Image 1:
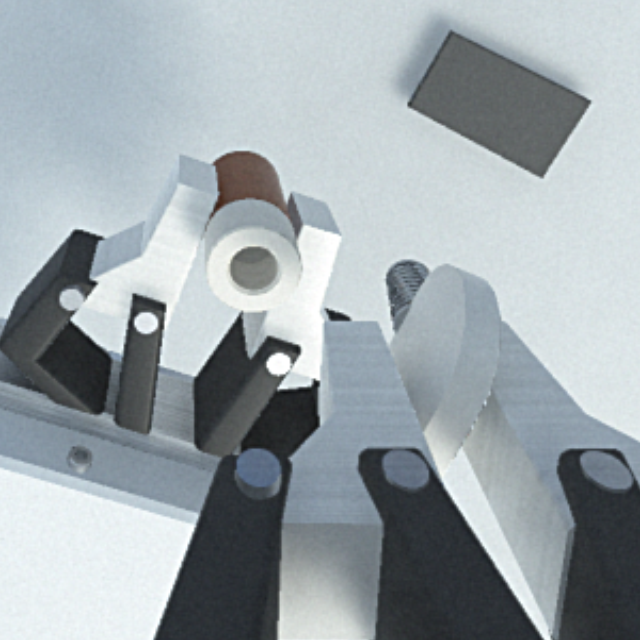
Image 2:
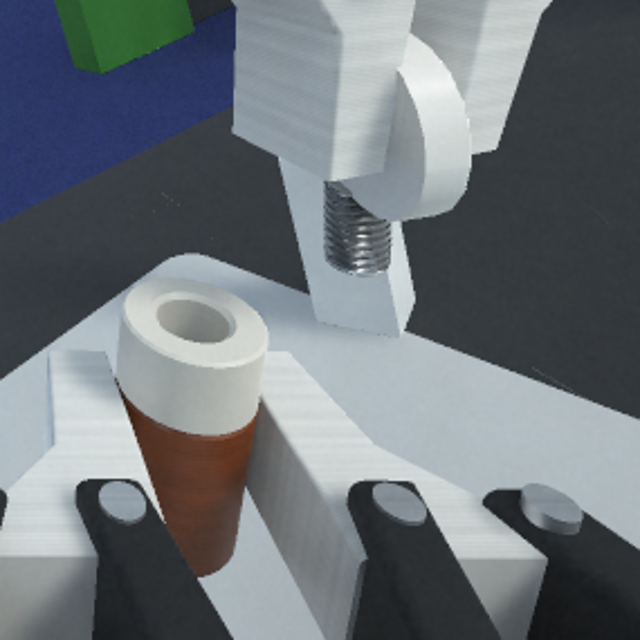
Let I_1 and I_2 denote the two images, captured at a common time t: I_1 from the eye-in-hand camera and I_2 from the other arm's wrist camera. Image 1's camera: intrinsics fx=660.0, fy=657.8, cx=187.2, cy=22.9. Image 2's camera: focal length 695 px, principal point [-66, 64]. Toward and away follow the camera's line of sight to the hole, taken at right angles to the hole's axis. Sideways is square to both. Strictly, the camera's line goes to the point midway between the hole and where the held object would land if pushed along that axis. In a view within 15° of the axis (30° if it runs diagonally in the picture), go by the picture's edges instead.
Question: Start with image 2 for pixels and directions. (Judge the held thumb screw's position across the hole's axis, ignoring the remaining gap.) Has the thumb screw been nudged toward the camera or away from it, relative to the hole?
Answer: Away from it

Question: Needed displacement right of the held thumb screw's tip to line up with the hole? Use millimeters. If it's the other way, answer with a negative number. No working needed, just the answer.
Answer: -17.5

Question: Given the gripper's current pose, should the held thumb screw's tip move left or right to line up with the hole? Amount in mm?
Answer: left, 17.5 mm

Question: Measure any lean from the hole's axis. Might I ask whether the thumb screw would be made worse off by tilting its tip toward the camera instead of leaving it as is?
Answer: No

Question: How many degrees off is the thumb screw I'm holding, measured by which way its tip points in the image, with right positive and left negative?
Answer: 7°

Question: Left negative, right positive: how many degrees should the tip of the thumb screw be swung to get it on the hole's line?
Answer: -7°
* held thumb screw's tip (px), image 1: [409, 278]
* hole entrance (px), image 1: [254, 270]
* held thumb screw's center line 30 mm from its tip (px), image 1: [436, 413]
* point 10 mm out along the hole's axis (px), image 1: [259, 306]
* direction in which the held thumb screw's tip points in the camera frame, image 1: [0.20, -0.22, 0.95]
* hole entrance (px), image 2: [193, 316]
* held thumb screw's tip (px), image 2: [356, 259]
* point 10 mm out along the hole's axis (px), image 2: [201, 246]
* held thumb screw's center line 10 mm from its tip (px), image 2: [358, 196]
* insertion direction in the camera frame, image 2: [0.00, 0.96, 0.29]
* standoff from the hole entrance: 2.5 mm
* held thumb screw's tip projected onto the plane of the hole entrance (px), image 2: [353, 275]
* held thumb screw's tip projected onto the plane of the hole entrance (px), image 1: [404, 270]

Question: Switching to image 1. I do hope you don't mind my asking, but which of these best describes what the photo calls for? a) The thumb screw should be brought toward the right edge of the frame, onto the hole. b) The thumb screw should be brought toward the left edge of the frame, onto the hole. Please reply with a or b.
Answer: b

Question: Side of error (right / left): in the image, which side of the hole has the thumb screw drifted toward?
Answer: Right
